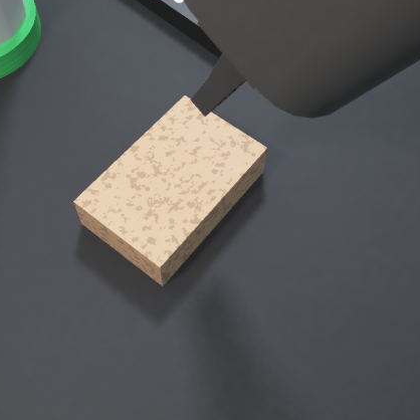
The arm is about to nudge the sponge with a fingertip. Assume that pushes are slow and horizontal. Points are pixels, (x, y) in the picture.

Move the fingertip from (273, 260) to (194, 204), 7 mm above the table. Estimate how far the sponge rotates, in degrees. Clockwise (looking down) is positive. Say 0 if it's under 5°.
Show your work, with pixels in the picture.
In the picture, it goes mostly left.
The center of mass is at (174, 185). Projected to the push's height, it's at (174, 191).
The push's line passes through the center of mass.
Pushing left, through the center of mass, slides it with almost no turn.
Answer: 0
